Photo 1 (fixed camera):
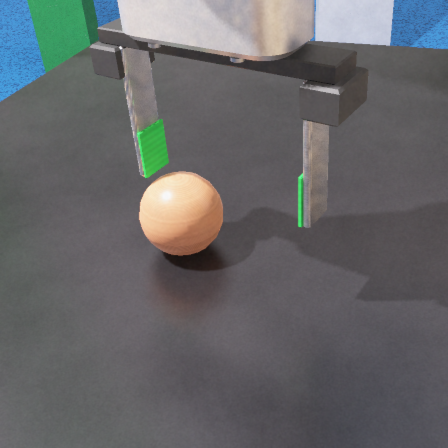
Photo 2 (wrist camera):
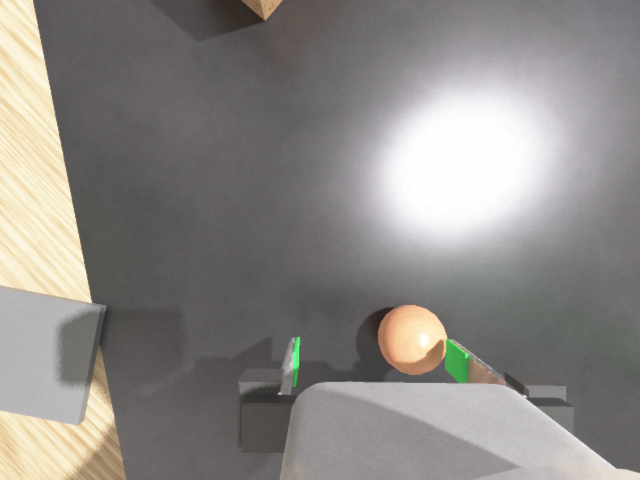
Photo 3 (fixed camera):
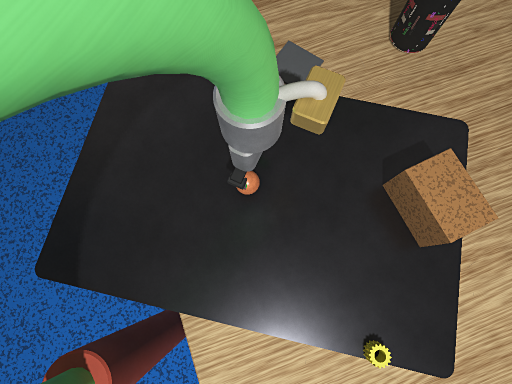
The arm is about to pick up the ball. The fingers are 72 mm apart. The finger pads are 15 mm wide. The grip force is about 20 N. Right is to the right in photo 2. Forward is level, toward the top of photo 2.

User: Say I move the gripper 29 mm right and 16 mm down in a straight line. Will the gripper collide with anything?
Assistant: No
